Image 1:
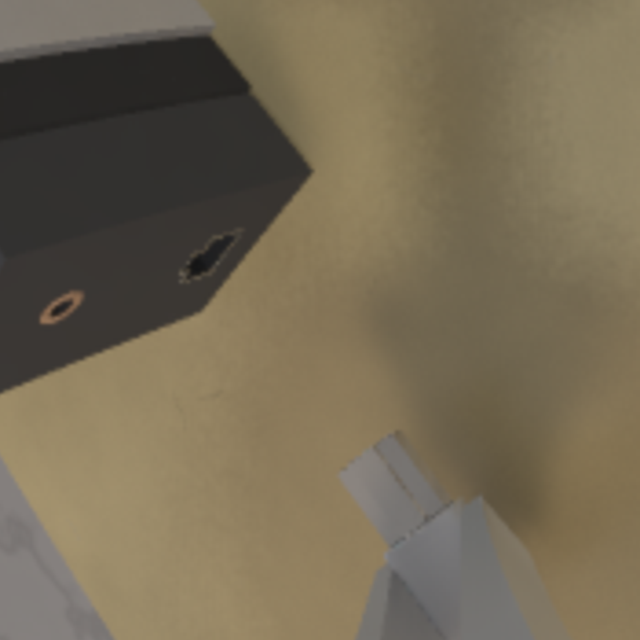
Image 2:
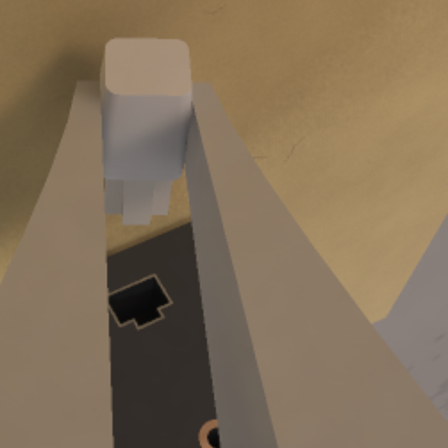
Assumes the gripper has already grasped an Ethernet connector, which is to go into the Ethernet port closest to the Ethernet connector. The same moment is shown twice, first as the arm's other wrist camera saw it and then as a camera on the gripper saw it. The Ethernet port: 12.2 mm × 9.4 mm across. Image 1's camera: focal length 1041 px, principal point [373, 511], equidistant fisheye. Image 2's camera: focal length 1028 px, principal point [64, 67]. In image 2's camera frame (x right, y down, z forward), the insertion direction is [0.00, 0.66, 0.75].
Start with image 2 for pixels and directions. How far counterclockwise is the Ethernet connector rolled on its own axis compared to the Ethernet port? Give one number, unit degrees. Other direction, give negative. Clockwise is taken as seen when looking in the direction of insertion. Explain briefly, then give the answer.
Across its tip, its midline runs from [103, 199] to [166, 200]
Matched to the Ethernet port, that would run from [107, 211] to [162, 188]
So it's rolled about 27° clockwise
=> -27

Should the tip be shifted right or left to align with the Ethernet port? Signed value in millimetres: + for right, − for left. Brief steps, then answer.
Tip at [135, 200], Ethernet port at [137, 300]
Gap along the axis ≈ 44.6 mm
Pushed straight in, it lands at [124, 314]
Its miss has a component of 11.8 px left
Scale that way ≈ 4.61 px/mm
Offset = 11.8 / 4.61 = 2.6 mm
=> 2.6

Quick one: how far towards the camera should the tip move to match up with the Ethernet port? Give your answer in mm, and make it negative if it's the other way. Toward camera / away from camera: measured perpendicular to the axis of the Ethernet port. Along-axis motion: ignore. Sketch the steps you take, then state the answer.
Image 2: tip at [135, 200], Ethernet port at [137, 300]
Image 1: tip at [368, 451], Ethernet port at [211, 256]
Let g be the gap along the axis, d the offset away from image 2's camera, and s the offset to the right in image 2
s ≈ -2.6 mm
In image 2 it looks 17.8 mm out along the axis: 0.48 g + 0.88 d + 0.01 s = 17.8
In image 1 it looks 41.0 mm out along the axis: 0.95 g + 0.31 d + 0.05 s = 41.0
Solving: g = 44.6 mm, d = -4.1 mm
=> -4.1

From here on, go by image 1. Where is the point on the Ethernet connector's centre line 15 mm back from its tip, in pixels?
[422, 525]

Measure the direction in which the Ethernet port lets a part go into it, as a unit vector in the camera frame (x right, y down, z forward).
[-0.59, -0.81, 0.03]

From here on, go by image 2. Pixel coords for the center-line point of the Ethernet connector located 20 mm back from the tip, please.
[141, 134]

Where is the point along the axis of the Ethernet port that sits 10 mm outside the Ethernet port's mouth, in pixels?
[140, 277]

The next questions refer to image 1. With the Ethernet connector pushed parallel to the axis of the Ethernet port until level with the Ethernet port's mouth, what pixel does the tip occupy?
[215, 243]
